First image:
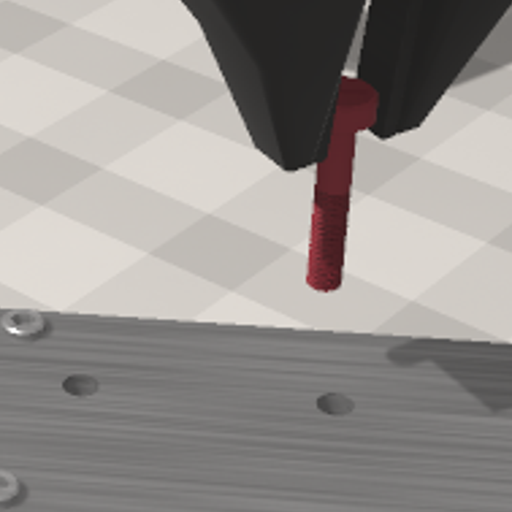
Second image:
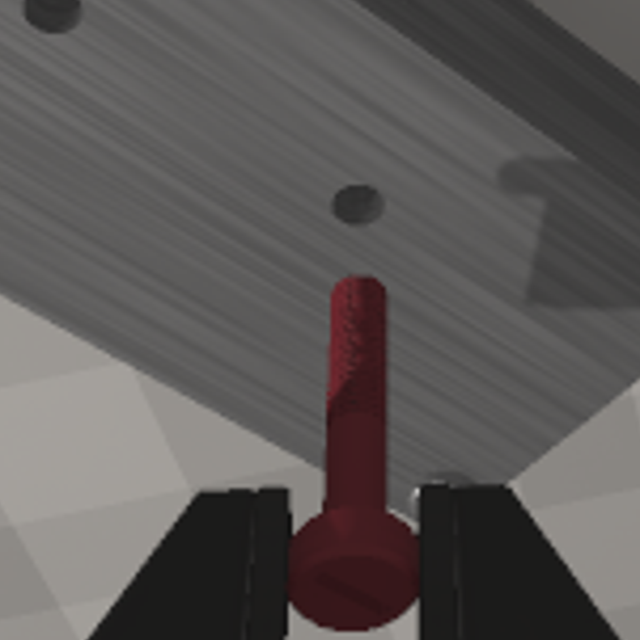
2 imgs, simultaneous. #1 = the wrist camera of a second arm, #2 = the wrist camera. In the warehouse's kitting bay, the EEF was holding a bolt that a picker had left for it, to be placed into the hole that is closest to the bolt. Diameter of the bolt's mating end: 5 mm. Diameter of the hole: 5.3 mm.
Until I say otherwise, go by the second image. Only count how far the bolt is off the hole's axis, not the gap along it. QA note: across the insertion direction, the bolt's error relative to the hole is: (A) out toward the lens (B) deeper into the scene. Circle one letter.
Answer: A
